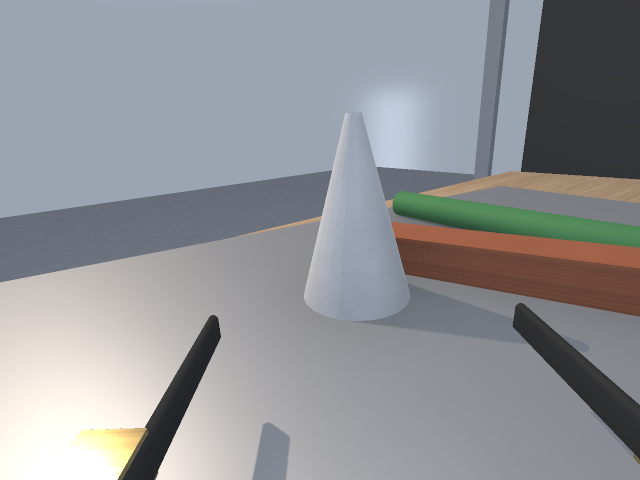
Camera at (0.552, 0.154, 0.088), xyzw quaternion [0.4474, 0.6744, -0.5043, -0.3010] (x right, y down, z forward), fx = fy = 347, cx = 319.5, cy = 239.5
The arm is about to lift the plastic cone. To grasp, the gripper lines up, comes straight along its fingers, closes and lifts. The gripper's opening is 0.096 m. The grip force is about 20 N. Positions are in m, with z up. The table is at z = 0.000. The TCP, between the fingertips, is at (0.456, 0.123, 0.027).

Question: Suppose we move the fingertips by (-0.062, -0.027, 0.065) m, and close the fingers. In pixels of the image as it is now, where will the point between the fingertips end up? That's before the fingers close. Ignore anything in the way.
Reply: (349, 116)

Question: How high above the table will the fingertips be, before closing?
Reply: 0.092 m

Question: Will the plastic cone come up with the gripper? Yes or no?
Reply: No

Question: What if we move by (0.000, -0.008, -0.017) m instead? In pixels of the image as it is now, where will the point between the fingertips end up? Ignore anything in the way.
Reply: (343, 359)

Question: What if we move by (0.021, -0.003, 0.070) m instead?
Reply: (320, 82)

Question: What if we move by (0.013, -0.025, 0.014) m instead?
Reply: (276, 287)

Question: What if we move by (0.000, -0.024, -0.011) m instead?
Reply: (303, 335)

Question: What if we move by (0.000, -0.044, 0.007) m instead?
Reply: (252, 282)

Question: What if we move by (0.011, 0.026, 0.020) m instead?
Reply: (451, 292)

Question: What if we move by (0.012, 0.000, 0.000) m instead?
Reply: (353, 340)
